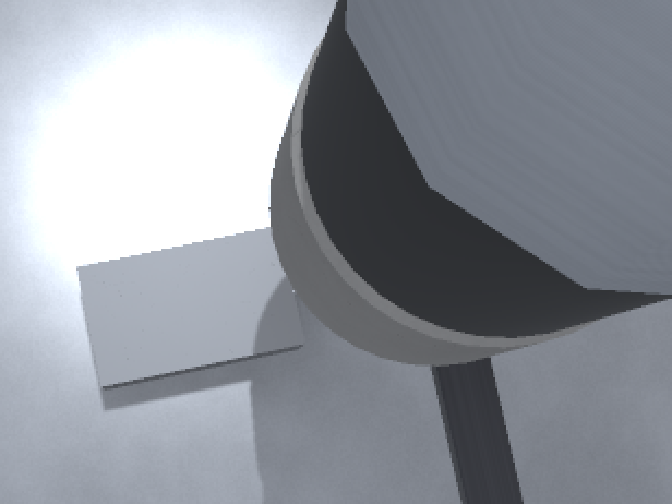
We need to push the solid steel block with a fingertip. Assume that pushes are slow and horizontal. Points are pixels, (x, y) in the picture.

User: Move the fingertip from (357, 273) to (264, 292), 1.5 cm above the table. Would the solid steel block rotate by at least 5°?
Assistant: No.
